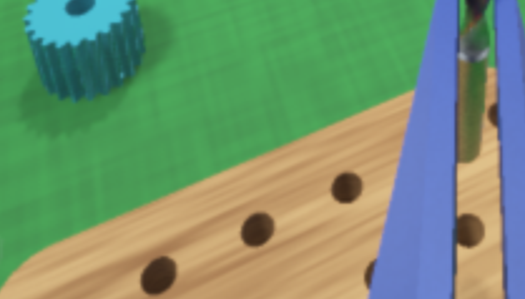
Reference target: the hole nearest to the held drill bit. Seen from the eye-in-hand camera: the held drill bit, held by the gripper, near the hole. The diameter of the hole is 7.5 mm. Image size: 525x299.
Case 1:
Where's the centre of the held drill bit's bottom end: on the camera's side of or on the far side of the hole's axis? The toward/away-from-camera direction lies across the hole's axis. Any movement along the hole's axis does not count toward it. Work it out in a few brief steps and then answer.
Bottom at (464, 149), hole at (468, 230)
Gap along the axis ≈ 25.8 mm
Pushed straight in, it lands at (459, 220)
Its miss has a component of 9.1 px away from the camera
Scale that way ≈ 4.62 px/mm
Offset = 9.1 / 4.62 = 2.0 mm
Answer: Far side

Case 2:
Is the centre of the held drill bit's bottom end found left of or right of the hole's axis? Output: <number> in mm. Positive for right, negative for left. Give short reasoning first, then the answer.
Bottom at (464, 149), hole at (468, 230)
Gap along the axis ≈ 25.8 mm
Pushed straight in, it lands at (459, 220)
Its miss has a component of 10.1 px left
Scale that way ≈ 4.44 px/mm
Offset = 10.1 / 4.44 = 2.3 mm
Answer: -2.3

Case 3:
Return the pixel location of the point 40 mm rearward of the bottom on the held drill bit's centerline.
(473, 16)

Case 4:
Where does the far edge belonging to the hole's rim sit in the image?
(469, 213)
